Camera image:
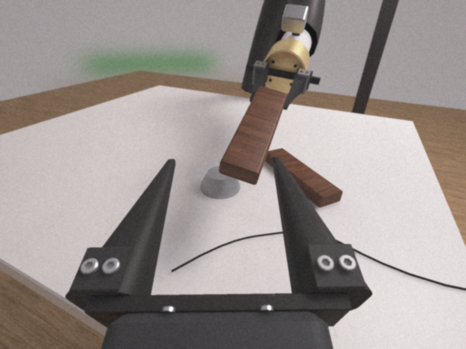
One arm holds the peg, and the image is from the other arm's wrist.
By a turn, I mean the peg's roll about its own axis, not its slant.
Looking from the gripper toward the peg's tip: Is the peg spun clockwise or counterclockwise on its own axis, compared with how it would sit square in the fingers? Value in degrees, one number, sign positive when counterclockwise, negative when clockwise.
+6

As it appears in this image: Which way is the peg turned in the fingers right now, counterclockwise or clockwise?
Clockwise

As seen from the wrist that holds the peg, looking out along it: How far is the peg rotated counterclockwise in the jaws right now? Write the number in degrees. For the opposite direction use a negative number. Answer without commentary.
+6
